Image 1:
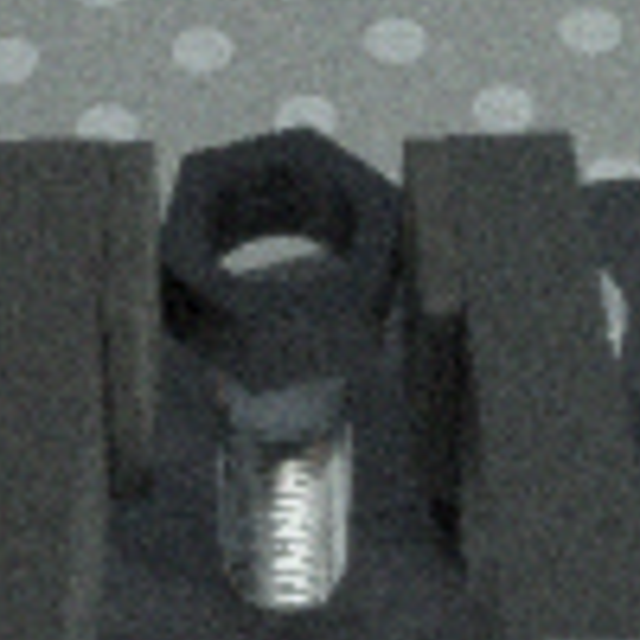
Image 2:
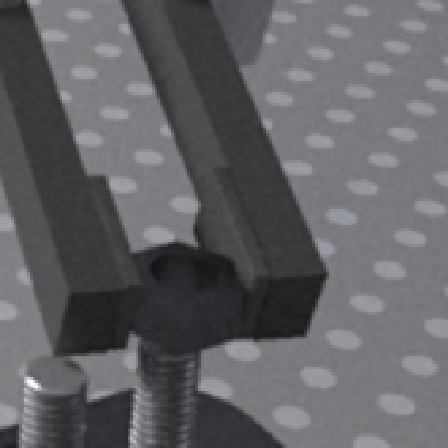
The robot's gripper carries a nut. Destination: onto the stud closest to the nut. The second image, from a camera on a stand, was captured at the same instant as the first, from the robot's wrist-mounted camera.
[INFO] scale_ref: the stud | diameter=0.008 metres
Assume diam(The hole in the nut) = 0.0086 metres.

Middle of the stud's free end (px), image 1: (282, 380)
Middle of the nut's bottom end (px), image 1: (281, 296)
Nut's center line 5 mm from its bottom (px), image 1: (280, 242)
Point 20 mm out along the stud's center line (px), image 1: (279, 160)
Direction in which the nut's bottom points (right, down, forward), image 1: [0.02, 0.59, 0.81]
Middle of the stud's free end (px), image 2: (170, 338)
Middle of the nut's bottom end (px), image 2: (181, 321)
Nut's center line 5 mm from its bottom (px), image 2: (183, 285)
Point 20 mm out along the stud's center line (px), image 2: (181, 195)
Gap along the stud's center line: 4.3 mm
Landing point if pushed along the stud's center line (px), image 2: (178, 352)
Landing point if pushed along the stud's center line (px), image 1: (281, 340)
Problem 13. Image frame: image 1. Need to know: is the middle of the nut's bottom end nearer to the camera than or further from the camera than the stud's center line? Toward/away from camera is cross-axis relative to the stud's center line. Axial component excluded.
Further
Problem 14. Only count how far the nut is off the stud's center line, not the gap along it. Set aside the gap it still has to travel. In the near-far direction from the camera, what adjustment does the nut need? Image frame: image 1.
Move it nearer the camera.
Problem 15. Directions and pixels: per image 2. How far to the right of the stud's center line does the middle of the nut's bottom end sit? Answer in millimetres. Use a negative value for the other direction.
+1.1
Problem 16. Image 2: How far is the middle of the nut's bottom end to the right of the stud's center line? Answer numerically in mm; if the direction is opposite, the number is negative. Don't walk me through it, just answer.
+1.1
